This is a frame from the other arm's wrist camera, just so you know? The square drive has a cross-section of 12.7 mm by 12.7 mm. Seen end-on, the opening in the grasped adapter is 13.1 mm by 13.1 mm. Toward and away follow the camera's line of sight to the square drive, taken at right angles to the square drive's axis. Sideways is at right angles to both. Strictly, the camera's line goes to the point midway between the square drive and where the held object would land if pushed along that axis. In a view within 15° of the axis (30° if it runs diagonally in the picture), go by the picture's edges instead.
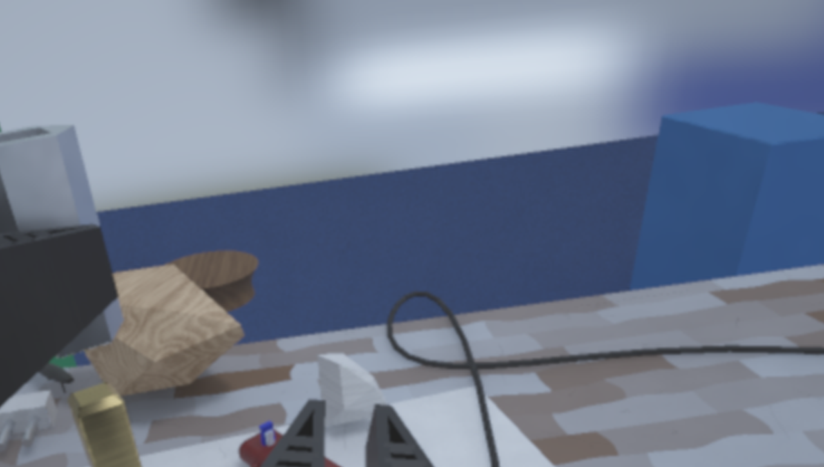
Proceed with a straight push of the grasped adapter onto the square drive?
Yes. It's lined up and straight, so slide it straight on.
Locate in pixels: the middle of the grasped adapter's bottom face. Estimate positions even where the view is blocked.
[75, 335]
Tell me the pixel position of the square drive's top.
[93, 394]
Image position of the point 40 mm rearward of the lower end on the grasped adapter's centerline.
[25, 170]
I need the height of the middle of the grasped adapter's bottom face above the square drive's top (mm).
17.2 mm
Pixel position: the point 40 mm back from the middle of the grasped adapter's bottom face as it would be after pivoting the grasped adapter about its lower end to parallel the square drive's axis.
[24, 170]
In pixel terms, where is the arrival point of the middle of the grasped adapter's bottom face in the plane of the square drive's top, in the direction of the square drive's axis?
[93, 393]
